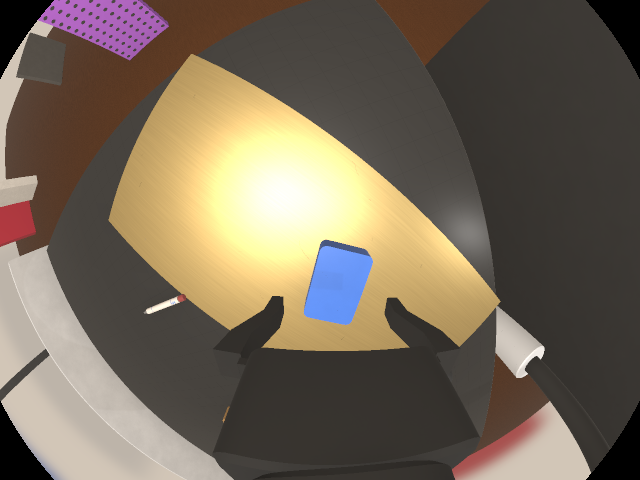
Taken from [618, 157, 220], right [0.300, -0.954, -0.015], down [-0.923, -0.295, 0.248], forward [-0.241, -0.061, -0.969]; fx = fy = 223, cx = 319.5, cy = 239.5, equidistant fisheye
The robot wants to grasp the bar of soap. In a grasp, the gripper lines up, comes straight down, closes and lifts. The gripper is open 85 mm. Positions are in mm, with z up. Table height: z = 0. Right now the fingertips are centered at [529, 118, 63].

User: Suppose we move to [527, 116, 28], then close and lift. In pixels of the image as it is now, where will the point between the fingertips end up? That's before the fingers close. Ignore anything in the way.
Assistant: [334, 289]

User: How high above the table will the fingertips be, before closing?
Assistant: 28 mm

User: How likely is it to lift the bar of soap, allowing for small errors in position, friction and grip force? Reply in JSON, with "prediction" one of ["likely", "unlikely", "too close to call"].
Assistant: {"prediction": "unlikely"}

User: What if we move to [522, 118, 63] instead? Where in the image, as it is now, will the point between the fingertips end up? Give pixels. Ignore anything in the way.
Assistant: [332, 313]

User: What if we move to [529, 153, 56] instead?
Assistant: [295, 291]
